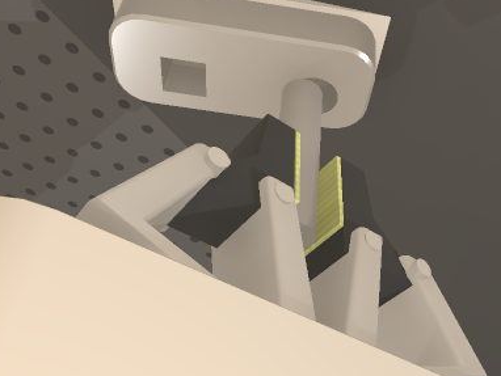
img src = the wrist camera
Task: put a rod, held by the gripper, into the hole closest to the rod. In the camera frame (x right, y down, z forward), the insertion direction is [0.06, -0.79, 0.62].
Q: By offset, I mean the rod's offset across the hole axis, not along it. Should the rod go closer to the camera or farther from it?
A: Farther
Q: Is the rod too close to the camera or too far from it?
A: Too close
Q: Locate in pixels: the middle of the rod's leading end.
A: [302, 95]
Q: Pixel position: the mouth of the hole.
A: [313, 96]
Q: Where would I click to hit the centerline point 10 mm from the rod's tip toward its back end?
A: [300, 121]
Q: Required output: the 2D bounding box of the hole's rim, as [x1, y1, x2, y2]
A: [289, 77, 337, 114]
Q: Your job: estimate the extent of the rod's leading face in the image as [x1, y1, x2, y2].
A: [281, 79, 322, 110]
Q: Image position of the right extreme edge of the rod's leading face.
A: [322, 97]
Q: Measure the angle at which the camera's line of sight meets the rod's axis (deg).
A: 41
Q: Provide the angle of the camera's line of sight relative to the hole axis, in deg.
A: 43
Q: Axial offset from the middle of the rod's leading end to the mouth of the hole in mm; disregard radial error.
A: 1 mm
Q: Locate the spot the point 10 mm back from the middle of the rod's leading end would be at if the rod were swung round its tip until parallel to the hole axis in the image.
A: [299, 121]
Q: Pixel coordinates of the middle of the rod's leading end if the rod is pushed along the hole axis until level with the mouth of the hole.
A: [302, 91]
